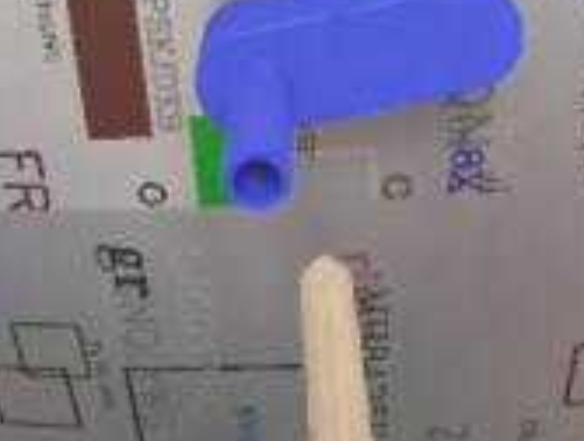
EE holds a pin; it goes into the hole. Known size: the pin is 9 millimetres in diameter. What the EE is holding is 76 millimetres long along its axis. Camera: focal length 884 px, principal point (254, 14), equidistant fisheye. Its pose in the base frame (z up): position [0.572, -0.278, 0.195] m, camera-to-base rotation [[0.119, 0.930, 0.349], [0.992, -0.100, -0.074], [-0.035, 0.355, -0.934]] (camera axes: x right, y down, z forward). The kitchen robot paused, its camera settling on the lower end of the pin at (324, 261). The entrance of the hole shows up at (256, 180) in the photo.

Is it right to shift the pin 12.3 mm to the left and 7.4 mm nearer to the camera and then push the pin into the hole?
No. Swing the pin's back end 5° nearer to the camera, pivoting on its leading end. Then make that move, and guide it straight in.
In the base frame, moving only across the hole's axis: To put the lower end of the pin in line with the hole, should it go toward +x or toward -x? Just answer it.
-x
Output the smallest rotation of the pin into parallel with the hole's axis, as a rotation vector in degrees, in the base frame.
[1, -5, 0]
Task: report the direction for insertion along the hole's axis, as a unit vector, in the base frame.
[0.00, 0.00, -1.00]
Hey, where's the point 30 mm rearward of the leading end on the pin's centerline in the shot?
(336, 389)
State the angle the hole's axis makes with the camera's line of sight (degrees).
32°
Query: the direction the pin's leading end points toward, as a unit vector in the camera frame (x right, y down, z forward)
[0.00, -0.43, 0.90]
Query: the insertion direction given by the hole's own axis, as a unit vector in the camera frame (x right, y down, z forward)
[0.03, -0.35, 0.93]
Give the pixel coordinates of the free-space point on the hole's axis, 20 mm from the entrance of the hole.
(252, 241)
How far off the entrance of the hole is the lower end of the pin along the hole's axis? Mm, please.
15.8 mm
